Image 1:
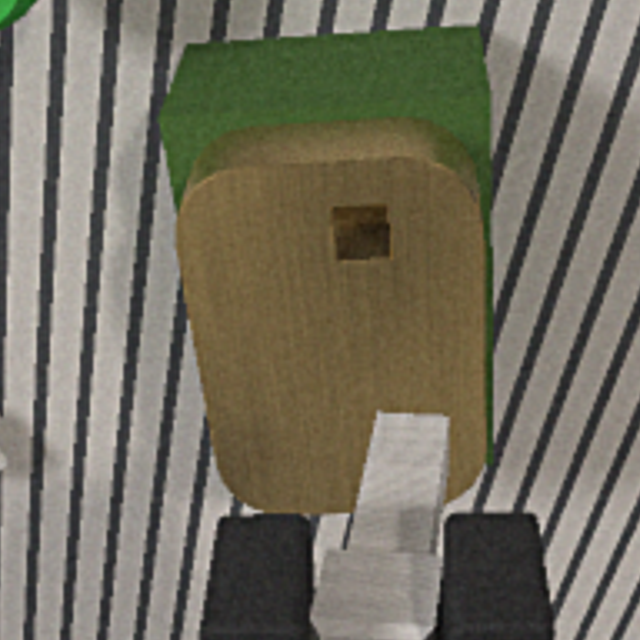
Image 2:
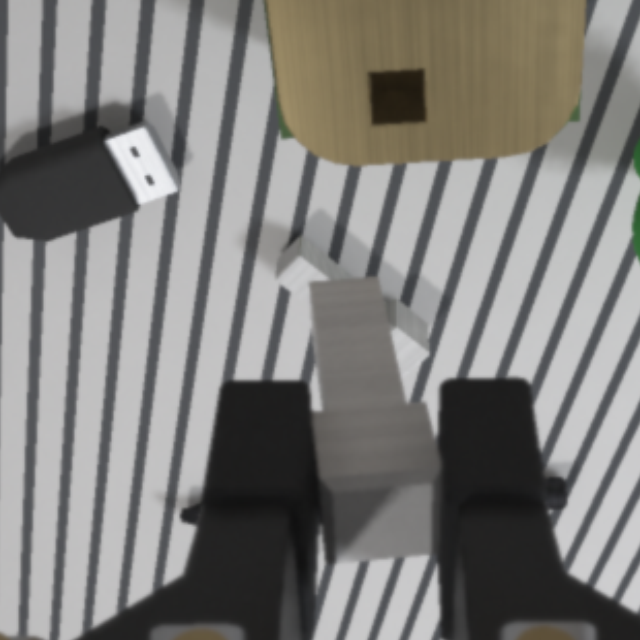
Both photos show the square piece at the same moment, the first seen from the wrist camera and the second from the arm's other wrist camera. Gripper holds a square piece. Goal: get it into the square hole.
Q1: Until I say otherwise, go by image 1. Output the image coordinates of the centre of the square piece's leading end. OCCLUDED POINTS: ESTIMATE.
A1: (413, 442)

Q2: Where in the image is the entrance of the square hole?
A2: (361, 233)

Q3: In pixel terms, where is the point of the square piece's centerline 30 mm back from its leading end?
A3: (379, 629)

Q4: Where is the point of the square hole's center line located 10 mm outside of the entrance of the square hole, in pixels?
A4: (360, 265)

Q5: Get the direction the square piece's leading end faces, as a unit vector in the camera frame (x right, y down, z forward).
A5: [0.12, -0.67, 0.73]

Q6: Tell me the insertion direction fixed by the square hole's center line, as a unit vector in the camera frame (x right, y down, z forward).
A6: [0.00, -0.66, 0.75]

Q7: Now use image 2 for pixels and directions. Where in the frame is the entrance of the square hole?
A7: (397, 98)

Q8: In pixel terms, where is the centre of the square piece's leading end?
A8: (344, 306)

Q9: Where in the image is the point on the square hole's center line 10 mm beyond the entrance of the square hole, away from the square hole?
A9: (397, 129)

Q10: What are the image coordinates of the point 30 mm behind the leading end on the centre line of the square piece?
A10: (375, 481)

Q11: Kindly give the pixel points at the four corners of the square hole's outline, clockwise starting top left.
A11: (367, 73), (423, 69), (425, 122), (371, 125)

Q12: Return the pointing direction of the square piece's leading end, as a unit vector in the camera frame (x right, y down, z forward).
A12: [-0.12, -0.65, 0.75]

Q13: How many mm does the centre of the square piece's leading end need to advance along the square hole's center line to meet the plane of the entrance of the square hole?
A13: 53.6 mm

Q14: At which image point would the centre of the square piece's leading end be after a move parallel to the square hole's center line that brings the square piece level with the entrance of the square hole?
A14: (353, 101)

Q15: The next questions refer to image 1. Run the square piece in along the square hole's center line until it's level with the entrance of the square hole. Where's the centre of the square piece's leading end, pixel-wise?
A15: (406, 230)

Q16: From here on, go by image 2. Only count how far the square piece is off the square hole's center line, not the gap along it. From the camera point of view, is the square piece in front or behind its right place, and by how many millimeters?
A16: Behind, 0.6 mm

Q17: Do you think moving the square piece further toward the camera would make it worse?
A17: No

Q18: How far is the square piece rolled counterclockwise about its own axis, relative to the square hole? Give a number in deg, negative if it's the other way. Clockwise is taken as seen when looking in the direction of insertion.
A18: -3

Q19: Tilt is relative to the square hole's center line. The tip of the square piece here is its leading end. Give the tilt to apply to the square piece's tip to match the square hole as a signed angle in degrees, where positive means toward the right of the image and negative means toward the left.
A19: +7°

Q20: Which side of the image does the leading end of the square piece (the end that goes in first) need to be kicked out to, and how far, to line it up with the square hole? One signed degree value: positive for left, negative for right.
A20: -7°

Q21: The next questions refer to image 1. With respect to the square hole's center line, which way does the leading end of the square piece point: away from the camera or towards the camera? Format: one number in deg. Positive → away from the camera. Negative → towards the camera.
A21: -1

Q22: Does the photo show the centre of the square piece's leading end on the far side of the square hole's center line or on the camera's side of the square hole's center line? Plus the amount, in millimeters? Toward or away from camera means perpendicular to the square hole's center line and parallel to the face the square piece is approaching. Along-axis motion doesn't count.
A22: Camera's side, 0.5 mm
